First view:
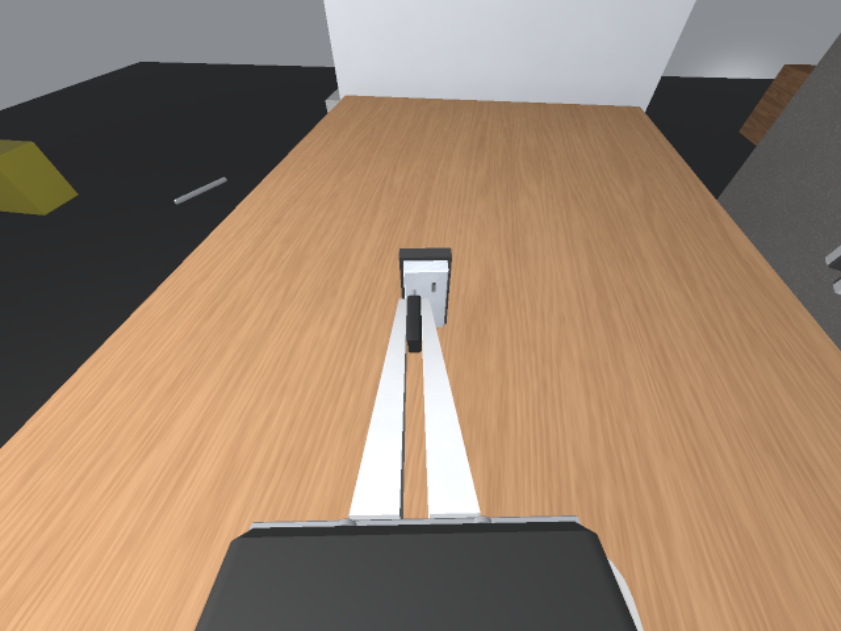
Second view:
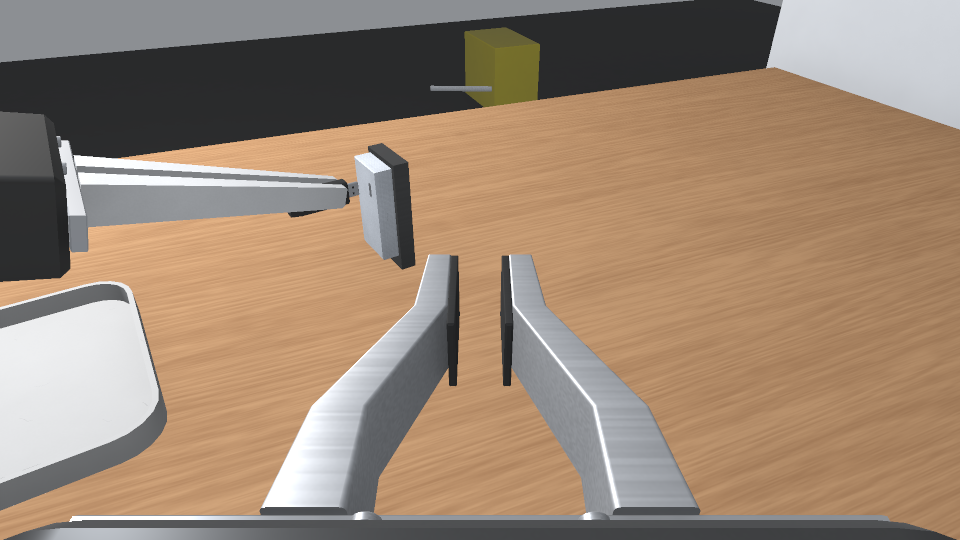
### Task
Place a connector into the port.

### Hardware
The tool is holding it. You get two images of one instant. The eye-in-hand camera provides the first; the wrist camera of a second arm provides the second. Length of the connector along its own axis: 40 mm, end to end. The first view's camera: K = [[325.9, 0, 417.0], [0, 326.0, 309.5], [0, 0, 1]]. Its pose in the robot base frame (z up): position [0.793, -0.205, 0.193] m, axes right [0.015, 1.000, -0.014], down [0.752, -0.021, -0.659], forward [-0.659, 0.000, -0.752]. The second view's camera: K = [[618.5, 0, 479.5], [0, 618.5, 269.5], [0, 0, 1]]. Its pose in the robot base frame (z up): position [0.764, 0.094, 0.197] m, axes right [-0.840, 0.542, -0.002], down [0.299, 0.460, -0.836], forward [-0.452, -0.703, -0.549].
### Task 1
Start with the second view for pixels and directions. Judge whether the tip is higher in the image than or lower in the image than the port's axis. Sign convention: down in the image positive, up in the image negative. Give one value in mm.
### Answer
-2.8
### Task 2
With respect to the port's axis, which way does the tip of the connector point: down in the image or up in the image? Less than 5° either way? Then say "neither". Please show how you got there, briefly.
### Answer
Tip at (357, 188)
10 mm back along its center line: (341, 192)
If it were straight, that would be at (341, 192)
The difference has a component of 0.0 px up in the image
At about 1.84 px/mm, that's 0.0 / 1.84 = 0.0 mm
Its back end leans asin(0.0 / 10) = 0° that way
Answer: neither
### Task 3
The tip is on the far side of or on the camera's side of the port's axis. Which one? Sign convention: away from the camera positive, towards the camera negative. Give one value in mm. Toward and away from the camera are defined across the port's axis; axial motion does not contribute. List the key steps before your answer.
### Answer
The second view: tip at (357, 188), port at (370, 190)
The first view: tip at (414, 293), port at (434, 287)
Let g be the gap along the axis, d the offset away from the second view's camera, and s the offset downward in the second view
s ≈ -2.8 mm
In the second view it looks 6.2 mm out along the axis: 0.94 g + 0.33 d = 6.2
In the first view it looks -12.7 mm across the axis (right is positive): -0.92 d + 0.39 s = -12.7
Solving: g = 2.2 mm, d = 12.6 mm
Answer: +12.6
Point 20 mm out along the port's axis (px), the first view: (435, 311)
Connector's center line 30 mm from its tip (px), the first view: (414, 332)
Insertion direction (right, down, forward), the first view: [-0.02, -0.75, 0.66]
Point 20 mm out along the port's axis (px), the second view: (335, 199)
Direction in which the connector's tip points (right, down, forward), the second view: [0.84, -0.30, 0.45]
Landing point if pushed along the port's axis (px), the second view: (361, 187)
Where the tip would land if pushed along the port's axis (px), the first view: (414, 291)
